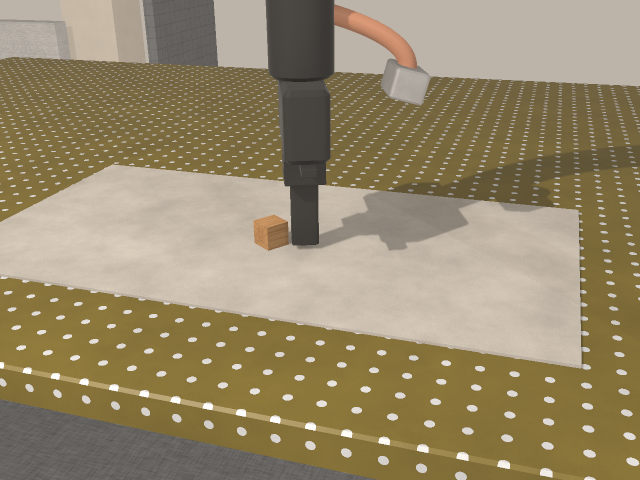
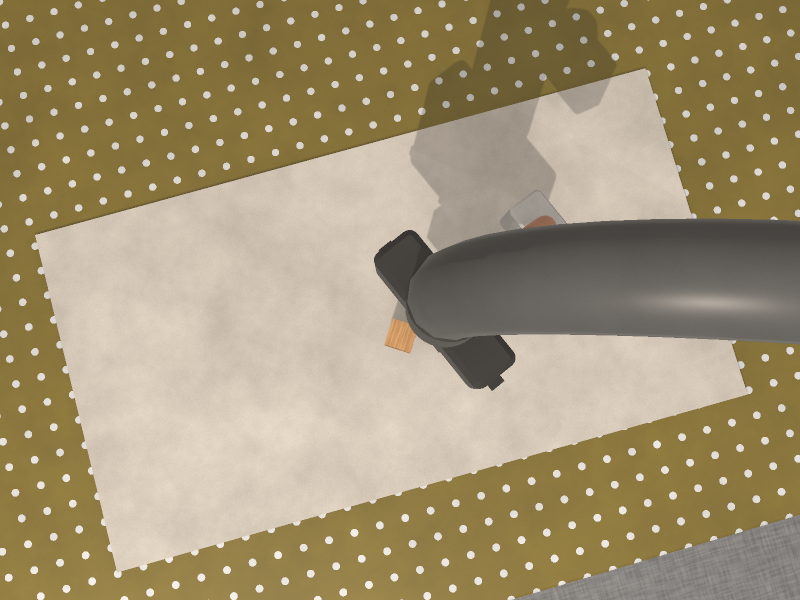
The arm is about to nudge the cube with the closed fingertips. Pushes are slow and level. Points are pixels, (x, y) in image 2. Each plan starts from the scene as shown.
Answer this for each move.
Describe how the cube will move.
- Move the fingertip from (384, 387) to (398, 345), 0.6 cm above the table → It slides along with almost no turn.
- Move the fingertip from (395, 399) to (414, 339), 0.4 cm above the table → It slides, and turns counterclockwise by about 55° (seen from above).
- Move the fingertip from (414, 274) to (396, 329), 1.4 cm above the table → It slides, and turns counterclockwise by about 50° (seen from above).
